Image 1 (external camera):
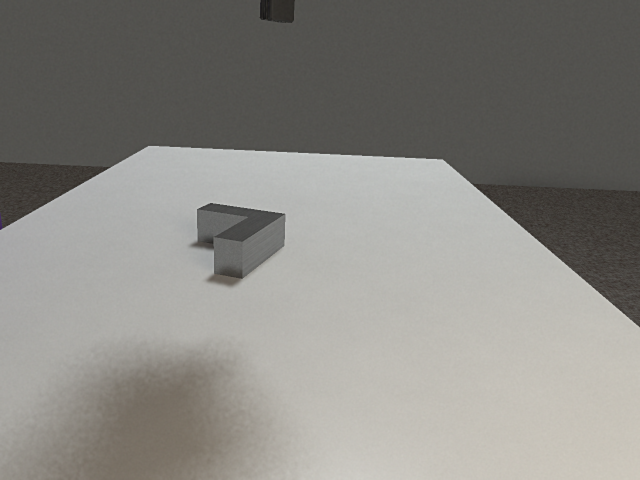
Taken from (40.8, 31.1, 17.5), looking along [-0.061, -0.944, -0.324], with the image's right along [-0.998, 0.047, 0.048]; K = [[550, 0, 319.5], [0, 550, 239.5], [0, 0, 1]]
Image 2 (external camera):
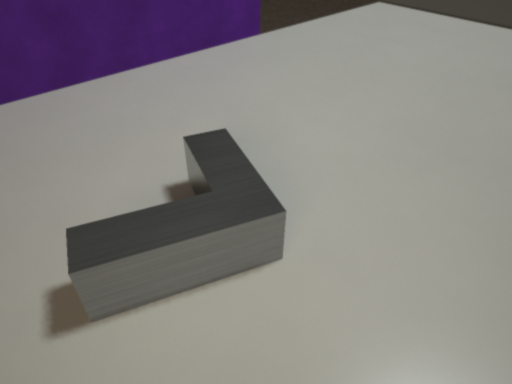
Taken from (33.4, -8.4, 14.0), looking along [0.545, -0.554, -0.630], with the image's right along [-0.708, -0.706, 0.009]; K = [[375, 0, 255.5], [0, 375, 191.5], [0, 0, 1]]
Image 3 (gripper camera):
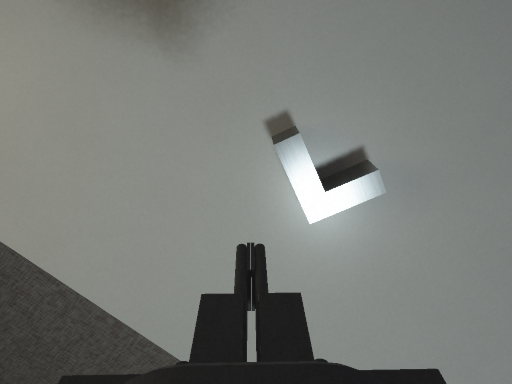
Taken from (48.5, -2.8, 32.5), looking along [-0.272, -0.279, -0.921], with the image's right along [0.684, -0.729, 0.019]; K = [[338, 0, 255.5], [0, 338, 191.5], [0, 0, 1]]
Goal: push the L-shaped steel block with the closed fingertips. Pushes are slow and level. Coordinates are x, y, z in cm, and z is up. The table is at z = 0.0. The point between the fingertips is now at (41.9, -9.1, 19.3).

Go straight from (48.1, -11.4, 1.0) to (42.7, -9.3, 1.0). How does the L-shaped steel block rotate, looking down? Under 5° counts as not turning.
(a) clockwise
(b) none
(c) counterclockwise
c
